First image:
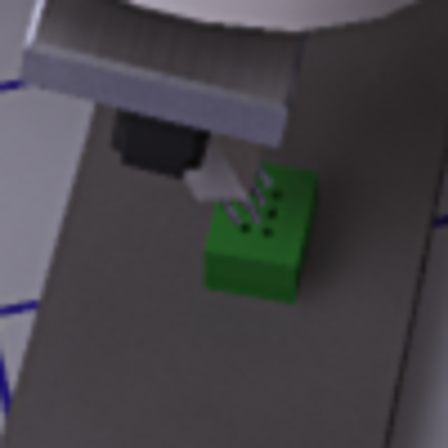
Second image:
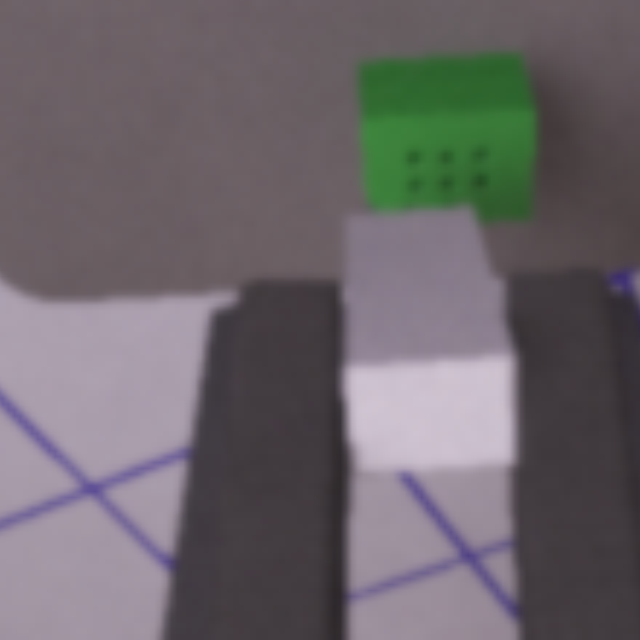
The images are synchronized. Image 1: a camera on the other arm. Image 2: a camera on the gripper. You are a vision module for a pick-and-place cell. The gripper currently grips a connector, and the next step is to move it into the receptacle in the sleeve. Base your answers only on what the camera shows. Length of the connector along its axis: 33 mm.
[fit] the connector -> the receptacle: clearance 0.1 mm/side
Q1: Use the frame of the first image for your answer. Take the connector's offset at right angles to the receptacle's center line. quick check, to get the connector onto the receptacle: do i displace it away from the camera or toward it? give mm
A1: away from the camera, 3.4 mm
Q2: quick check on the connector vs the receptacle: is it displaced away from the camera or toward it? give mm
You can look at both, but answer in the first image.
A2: toward the camera, 3.4 mm
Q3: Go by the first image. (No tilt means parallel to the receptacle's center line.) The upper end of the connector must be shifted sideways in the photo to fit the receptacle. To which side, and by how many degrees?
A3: Right, 20°
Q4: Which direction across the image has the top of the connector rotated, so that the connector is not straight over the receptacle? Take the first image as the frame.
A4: Left
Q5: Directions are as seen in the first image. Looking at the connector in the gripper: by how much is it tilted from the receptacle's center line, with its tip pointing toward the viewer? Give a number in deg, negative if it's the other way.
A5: 5
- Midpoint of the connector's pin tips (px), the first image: (251, 202)
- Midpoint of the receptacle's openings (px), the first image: (261, 211)
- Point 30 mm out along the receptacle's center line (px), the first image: (265, 56)
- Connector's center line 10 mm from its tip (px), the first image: (220, 149)
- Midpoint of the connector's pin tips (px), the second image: (407, 224)
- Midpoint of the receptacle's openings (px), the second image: (449, 171)
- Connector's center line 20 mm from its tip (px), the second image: (420, 324)
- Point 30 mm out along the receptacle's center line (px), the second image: (480, 460)
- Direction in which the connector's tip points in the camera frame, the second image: [0.06, -0.34, 0.94]
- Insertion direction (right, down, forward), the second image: [0.03, -0.65, 0.76]
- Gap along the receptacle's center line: 7.0 mm
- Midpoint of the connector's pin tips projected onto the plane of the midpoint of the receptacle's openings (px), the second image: (402, 168)
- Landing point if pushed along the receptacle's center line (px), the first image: (251, 236)
